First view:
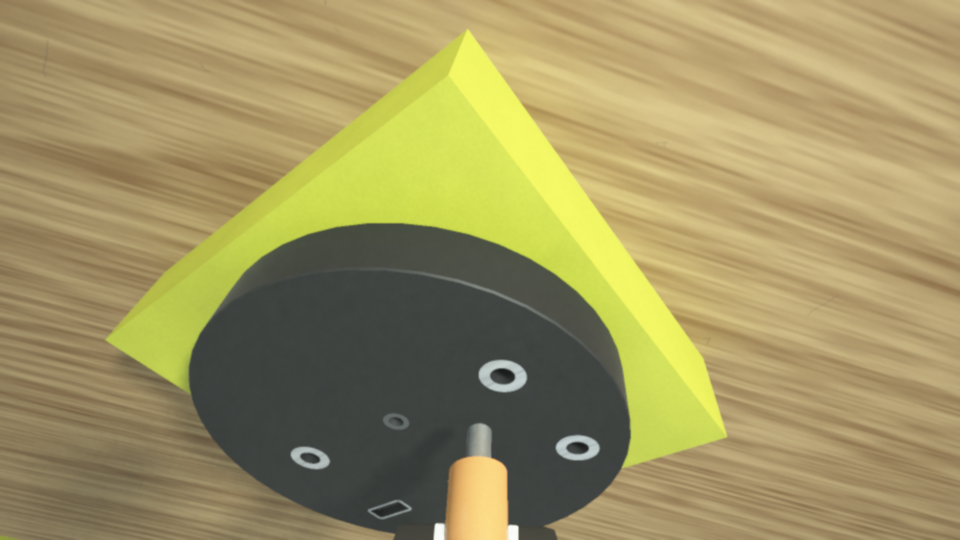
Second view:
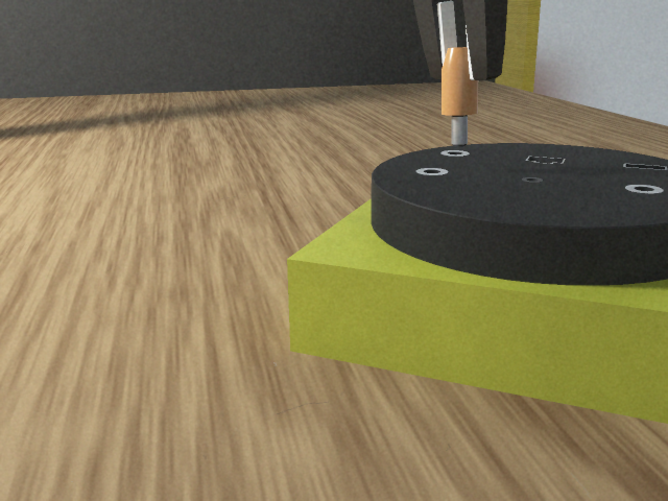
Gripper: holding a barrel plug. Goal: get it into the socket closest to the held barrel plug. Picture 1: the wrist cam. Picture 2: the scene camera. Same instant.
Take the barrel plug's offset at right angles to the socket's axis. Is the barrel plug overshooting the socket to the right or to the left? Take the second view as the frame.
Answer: right
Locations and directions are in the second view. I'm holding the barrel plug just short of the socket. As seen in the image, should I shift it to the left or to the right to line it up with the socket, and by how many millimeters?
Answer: To the left, 9.0 mm
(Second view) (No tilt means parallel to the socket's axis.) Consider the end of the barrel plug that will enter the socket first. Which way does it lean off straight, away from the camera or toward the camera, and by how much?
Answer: Toward the camera, 3°
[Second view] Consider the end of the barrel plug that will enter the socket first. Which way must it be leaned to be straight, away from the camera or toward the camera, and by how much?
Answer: Away from the camera, 3°
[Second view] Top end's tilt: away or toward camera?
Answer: away
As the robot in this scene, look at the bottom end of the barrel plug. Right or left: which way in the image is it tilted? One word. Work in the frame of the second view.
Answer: right
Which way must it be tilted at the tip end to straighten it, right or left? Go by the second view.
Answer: left
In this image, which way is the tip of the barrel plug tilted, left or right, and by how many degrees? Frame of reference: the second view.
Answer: Right, 2 degrees
